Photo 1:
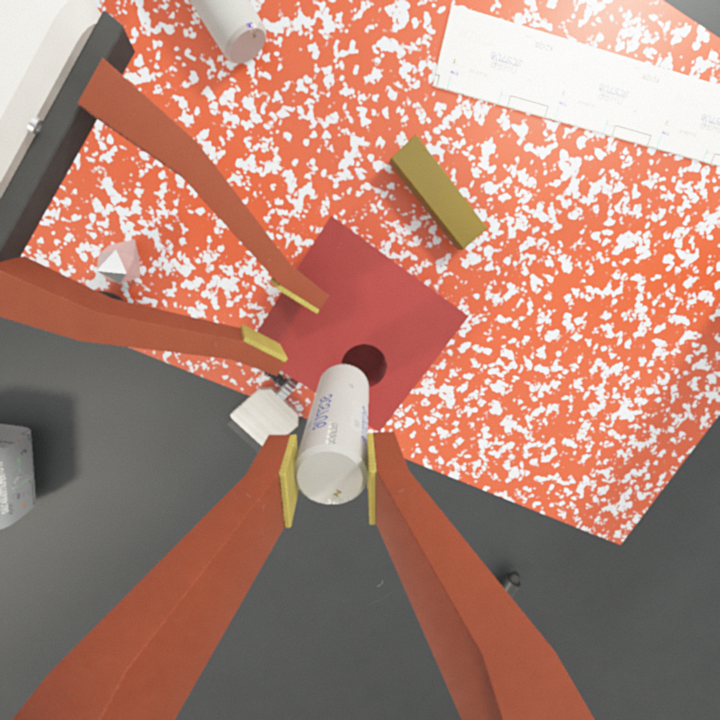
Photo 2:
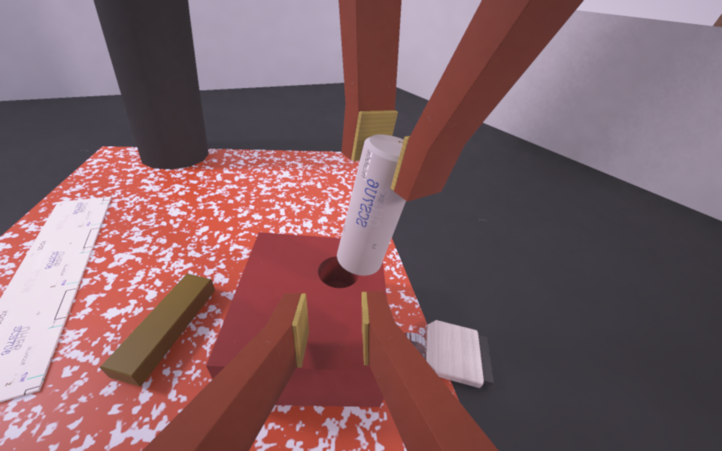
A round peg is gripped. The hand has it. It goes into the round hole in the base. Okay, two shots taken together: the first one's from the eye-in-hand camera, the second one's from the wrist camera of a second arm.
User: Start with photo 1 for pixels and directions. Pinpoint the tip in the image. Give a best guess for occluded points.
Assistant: (343, 385)
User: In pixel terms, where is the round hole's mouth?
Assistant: (364, 366)
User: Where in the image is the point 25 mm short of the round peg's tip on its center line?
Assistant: (340, 410)
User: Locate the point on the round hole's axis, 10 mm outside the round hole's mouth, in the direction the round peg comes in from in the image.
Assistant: (364, 372)
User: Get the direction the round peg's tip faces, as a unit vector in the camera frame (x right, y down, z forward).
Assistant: [0.01, -0.36, 0.93]
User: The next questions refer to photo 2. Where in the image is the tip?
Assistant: (358, 260)
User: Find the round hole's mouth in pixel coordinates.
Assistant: (338, 271)
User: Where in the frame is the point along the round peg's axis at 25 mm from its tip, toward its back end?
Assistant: (369, 226)
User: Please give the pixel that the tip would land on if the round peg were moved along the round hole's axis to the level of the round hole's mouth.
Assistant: (355, 280)
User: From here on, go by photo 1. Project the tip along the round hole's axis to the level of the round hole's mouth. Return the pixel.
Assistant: (344, 374)
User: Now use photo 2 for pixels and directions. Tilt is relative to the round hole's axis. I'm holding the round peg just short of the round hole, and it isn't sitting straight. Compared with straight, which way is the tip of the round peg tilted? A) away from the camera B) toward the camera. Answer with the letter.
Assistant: B
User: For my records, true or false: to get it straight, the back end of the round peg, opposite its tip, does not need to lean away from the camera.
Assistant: True
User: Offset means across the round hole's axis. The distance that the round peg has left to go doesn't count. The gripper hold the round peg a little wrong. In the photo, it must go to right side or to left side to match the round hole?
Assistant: Left side
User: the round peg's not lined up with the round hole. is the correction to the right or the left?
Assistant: to the left
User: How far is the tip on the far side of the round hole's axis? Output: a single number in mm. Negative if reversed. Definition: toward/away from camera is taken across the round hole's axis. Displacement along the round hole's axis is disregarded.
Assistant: -5.3
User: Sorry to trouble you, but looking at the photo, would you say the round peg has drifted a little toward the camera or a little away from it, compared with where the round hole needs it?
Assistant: toward
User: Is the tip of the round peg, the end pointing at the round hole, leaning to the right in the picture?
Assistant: No
